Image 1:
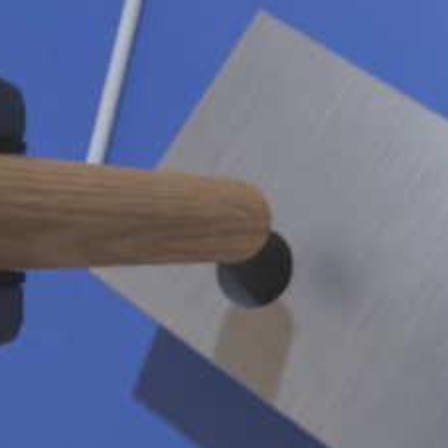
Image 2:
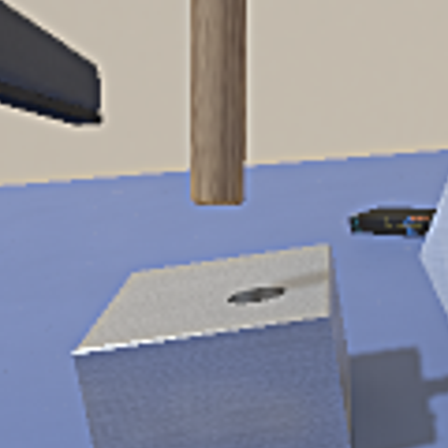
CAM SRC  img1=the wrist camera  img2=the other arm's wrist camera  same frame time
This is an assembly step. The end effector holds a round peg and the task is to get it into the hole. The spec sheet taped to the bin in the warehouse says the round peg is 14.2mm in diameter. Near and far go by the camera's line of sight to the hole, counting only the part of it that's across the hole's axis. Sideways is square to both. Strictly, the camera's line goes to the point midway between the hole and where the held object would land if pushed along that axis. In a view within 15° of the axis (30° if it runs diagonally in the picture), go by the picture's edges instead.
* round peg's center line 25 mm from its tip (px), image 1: (169, 218)

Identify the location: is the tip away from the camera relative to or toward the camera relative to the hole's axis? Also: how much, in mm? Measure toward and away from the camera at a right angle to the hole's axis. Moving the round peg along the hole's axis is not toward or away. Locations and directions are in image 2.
away, 4 mm

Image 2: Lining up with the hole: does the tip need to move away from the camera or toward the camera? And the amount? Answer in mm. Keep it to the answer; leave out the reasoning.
toward, 4 mm
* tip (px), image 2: (217, 204)
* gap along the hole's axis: 25 mm

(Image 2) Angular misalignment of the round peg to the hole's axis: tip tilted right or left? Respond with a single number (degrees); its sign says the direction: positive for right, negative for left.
-10.4

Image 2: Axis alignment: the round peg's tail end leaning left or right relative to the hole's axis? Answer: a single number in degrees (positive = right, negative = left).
+10.4
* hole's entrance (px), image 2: (257, 295)
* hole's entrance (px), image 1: (254, 267)
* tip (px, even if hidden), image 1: (235, 220)
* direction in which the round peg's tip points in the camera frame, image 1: [0.33, 0.03, 0.94]
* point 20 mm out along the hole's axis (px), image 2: (244, 221)
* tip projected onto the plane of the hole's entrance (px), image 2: (234, 295)
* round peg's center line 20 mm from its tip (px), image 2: (218, 126)

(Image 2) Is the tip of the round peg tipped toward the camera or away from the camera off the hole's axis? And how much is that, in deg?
toward, 3.7°

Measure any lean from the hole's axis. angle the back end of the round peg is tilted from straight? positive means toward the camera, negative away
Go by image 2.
-3.7°
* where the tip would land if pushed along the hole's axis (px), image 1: (285, 247)
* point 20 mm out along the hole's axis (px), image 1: (212, 247)
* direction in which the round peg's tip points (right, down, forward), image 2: [-0.03, 0.99, 0.16]
